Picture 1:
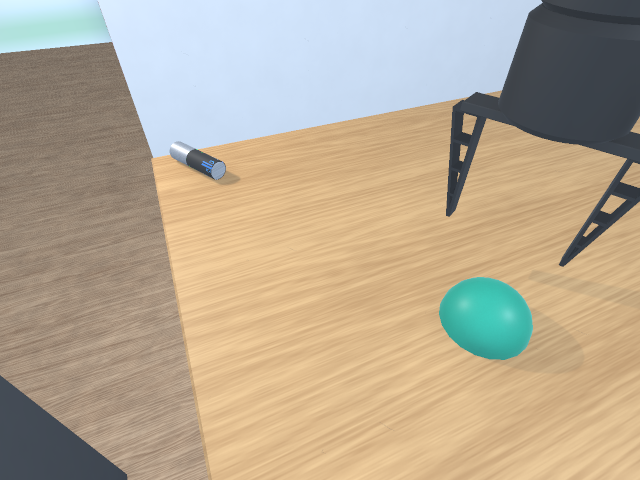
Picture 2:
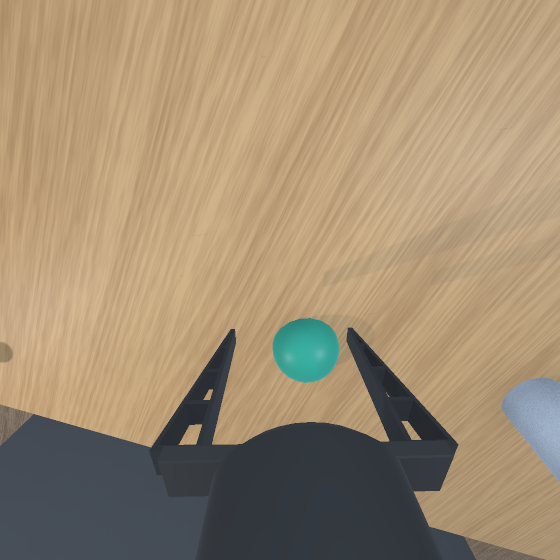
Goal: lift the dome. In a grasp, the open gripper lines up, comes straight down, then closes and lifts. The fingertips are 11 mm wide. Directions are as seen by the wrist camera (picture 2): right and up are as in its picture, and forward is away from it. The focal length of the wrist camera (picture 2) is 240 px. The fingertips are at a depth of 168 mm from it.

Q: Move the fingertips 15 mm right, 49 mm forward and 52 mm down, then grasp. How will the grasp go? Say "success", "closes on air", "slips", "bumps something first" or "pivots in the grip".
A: slips

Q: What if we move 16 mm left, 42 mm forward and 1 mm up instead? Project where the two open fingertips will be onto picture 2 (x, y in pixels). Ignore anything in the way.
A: (225, 323) and (315, 322)

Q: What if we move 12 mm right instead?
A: (252, 335) and (363, 334)

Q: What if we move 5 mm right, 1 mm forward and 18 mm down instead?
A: (242, 360) and (353, 359)

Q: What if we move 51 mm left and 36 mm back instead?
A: (130, 350) and (273, 348)

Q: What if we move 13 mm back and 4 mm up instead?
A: (231, 334) and (352, 332)

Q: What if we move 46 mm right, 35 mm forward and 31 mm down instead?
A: (298, 362) and (389, 361)
